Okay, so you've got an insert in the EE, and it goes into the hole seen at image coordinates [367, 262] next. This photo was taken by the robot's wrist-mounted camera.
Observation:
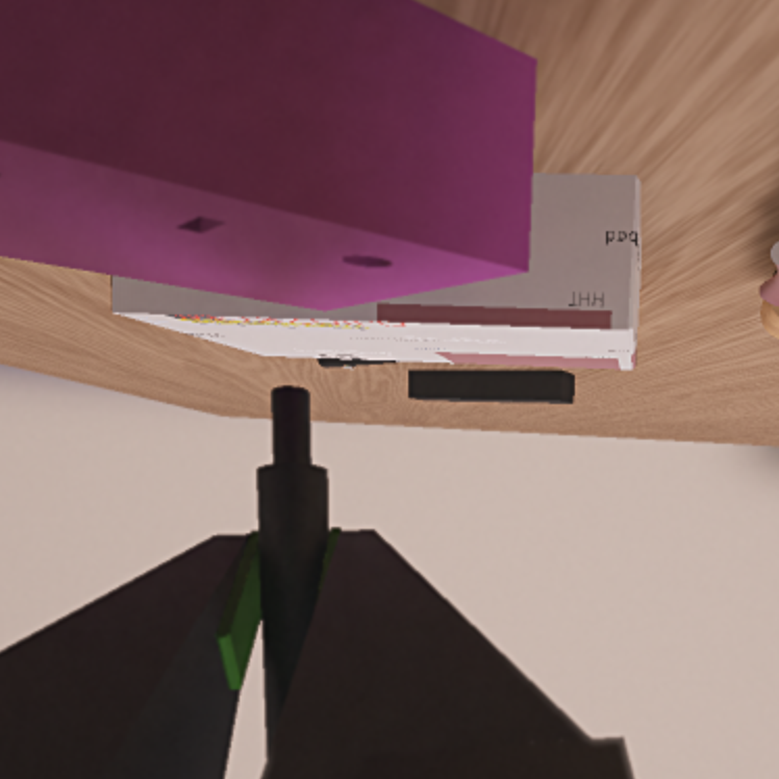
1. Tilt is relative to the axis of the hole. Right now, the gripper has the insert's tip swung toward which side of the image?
Left
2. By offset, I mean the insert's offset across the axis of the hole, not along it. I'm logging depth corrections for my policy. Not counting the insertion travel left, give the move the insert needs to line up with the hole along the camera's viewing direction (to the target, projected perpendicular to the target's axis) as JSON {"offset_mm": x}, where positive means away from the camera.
{"offset_mm": -20.0}
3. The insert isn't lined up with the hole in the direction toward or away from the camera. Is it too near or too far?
Too far
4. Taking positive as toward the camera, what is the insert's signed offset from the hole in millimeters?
-20.0 mm
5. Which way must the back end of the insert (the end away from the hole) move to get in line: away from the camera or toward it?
Away from the camera
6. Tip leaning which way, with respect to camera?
Away from the camera.
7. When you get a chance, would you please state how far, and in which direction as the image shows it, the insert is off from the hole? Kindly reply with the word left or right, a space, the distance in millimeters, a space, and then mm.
left 8.1 mm
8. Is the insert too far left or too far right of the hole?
left
